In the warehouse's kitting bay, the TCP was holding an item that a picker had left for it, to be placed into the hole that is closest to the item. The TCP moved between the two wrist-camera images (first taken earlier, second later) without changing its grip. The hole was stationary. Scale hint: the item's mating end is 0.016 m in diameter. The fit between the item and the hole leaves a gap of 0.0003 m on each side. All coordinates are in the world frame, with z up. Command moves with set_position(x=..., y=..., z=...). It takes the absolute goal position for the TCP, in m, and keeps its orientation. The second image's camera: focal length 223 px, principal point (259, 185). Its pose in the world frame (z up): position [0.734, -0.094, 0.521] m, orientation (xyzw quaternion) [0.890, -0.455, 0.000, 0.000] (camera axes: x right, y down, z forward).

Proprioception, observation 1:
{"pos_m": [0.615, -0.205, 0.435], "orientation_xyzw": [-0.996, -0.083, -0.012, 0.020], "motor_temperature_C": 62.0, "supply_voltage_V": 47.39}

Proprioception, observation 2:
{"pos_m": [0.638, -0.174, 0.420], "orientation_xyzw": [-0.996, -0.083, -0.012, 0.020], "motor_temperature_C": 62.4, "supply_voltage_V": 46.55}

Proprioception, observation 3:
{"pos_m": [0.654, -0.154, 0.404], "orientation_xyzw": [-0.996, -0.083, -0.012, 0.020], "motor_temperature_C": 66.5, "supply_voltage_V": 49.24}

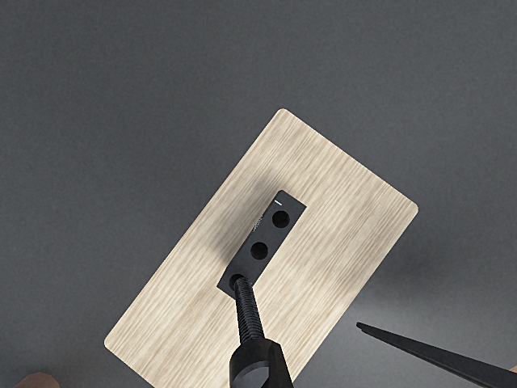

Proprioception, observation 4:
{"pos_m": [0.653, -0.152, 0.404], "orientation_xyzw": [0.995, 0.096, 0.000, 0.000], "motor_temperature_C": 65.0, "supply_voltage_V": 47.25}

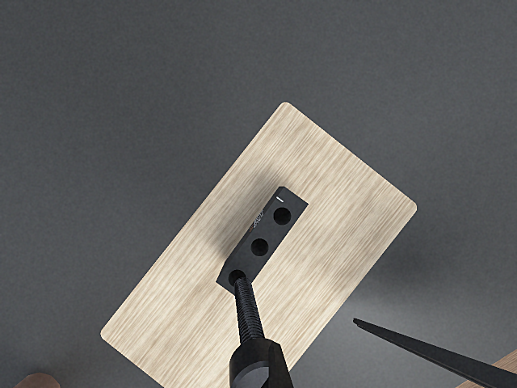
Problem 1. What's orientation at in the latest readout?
[0.995, 0.096, 0.000, 0.000]

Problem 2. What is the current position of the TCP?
[0.653, -0.152, 0.404]

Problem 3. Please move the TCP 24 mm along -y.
set_position(x=0.653, y=-0.176, z=0.404)
